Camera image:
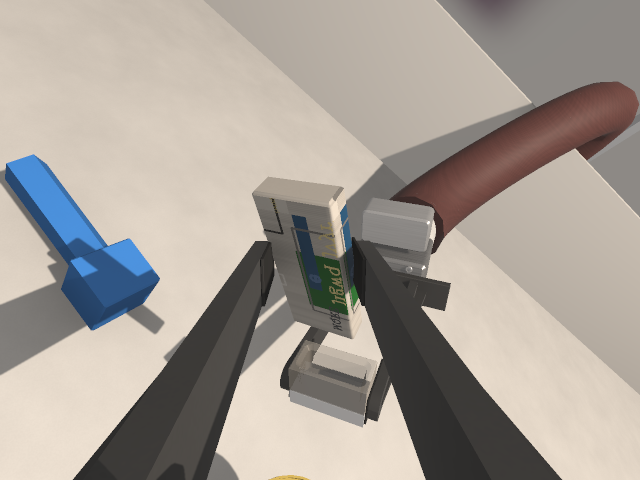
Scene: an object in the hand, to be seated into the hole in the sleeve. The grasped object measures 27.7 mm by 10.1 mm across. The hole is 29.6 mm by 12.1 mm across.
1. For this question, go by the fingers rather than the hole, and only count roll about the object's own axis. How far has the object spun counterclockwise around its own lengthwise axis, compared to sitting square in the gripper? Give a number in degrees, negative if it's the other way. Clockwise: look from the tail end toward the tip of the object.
-27
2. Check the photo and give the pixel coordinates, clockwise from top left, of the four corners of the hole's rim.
[309, 346], [367, 364], [360, 384], [298, 364]
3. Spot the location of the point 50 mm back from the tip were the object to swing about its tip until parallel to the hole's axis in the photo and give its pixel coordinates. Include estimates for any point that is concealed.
[330, 213]
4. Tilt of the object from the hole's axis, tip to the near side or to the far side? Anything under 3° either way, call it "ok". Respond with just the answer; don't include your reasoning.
far side
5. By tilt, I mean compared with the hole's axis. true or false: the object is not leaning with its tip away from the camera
false
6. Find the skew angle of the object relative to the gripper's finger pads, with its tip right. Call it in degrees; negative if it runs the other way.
10
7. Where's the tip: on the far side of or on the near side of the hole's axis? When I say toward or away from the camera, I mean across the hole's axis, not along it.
near side
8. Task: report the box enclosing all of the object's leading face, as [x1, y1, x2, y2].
[296, 306, 360, 338]
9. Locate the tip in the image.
[327, 321]
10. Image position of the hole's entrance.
[333, 364]
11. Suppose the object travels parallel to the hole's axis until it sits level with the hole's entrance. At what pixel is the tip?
[326, 369]
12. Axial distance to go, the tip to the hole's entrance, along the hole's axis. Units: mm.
28.9 mm
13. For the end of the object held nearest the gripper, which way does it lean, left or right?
left
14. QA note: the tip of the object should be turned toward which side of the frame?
Left
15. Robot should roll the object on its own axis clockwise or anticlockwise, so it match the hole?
anticlockwise
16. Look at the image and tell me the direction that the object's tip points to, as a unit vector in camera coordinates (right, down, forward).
[0.16, 0.74, 0.65]
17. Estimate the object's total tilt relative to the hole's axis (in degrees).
15°
